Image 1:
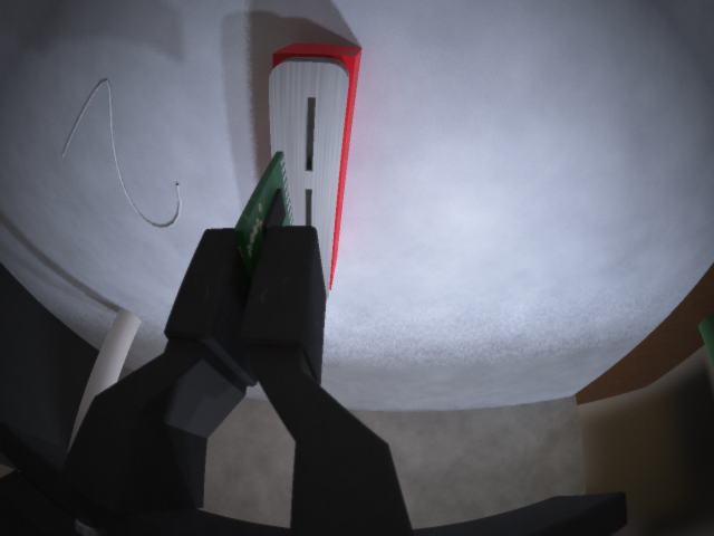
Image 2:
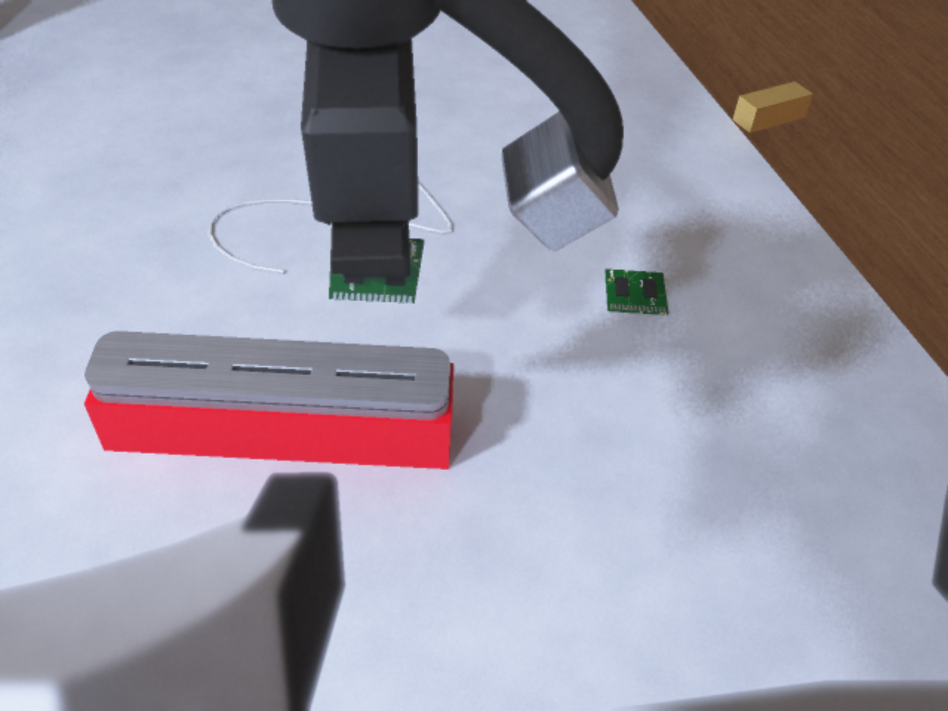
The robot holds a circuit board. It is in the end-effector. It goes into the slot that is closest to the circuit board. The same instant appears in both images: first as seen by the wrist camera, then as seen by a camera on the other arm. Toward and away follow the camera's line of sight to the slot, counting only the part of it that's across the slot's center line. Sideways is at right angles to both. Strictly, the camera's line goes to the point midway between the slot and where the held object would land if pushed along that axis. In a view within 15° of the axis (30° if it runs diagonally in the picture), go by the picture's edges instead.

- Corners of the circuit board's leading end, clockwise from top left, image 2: (328, 296), (414, 300), (414, 303), (328, 299)
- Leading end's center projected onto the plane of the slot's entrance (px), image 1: (309, 133)
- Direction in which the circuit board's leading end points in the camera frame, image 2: [-0.16, 0.60, 0.78]
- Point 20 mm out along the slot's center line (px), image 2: (372, 342)
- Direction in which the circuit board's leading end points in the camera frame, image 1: [-0.02, -0.69, 0.72]
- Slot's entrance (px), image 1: (309, 136)
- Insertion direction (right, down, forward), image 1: [0.00, -0.77, 0.63]
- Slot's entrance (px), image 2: (375, 375)
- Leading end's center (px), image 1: (288, 205)
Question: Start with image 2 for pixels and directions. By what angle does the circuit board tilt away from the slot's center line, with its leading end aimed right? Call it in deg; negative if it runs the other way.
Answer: -7
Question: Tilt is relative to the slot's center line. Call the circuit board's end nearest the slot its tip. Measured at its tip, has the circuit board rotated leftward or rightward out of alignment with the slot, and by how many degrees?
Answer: Leftward, 7°
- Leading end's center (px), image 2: (371, 299)
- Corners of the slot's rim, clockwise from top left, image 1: (307, 98), (314, 98), (311, 170), (305, 169)
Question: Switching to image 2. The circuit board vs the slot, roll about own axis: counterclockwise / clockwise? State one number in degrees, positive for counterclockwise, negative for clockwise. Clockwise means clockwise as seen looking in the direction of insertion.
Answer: 7
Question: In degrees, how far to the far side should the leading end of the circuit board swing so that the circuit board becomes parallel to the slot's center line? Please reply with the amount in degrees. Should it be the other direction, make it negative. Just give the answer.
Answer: -2
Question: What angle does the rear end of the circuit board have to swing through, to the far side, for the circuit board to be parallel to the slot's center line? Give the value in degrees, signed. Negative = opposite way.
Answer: 2
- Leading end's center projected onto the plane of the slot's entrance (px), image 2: (378, 375)
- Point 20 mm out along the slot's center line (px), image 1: (301, 162)
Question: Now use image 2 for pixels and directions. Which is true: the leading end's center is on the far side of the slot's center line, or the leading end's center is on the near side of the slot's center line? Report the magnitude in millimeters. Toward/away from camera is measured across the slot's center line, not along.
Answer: 0.2 mm to the near side
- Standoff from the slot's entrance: 43.7 mm
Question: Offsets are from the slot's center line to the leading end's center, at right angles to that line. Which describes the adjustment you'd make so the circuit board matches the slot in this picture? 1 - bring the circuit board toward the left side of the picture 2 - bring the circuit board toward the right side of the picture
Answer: 1
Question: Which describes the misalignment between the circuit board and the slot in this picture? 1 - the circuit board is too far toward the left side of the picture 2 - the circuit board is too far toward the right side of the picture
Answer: 2
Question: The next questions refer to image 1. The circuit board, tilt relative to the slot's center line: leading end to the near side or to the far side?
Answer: Far side
